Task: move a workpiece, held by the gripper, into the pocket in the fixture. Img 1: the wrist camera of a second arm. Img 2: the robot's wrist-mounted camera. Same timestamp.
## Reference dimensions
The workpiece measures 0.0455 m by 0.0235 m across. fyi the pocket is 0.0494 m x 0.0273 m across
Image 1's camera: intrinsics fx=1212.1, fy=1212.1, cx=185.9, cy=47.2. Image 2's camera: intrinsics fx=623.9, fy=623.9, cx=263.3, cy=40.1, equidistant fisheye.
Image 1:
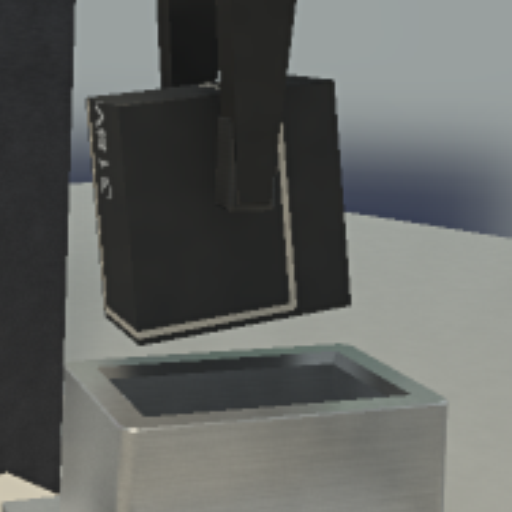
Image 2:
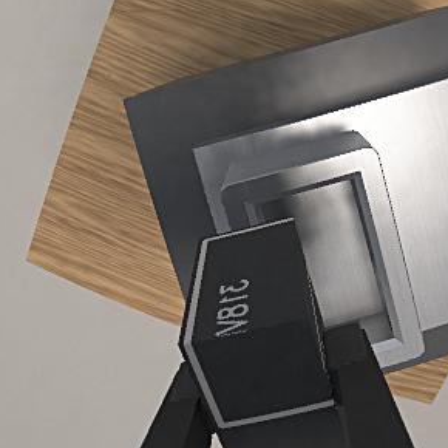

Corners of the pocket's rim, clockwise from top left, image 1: (108,369), (332,354), (397,392), (151,412)
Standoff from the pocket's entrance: 9.7 mm
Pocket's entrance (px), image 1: (250,380)
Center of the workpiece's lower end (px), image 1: (226,312)
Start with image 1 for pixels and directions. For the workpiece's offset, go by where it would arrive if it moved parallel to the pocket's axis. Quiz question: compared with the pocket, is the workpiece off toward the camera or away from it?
Away from it
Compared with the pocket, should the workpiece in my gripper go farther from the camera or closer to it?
It should go closer to the camera.
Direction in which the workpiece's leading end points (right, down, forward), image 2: [-0.01, -0.12, 0.99]
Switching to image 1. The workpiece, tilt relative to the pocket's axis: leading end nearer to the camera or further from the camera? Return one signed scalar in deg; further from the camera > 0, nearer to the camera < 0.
3
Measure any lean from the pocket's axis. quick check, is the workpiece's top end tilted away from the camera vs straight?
no
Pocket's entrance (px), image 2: (327,278)
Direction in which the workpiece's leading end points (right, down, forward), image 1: [0.08, 0.99, 0.06]
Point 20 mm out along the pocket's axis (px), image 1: (253,278)
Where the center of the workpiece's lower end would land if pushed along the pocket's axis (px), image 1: (224,358)
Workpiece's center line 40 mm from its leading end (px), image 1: (210,119)
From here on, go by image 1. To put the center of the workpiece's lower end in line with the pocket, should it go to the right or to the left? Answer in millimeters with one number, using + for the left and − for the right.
-5.2
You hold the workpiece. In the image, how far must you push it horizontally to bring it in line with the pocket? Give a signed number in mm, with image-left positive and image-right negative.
-5.2 mm
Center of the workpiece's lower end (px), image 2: (270,304)
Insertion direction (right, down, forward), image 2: [0.02, 0.00, 1.00]
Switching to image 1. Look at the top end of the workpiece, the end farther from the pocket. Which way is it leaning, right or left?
Left
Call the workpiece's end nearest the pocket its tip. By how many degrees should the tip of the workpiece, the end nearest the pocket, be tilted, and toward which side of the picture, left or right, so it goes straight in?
7° to the left
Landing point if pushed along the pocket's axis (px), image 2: (270,290)
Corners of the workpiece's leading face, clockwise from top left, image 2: (199,238), (292,215), (335,360), (250,380)
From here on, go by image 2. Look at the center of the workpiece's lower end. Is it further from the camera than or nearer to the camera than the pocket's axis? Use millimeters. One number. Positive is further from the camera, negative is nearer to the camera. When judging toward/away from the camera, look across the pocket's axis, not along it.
1.7
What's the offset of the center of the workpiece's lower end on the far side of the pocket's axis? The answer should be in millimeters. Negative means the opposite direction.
1.7
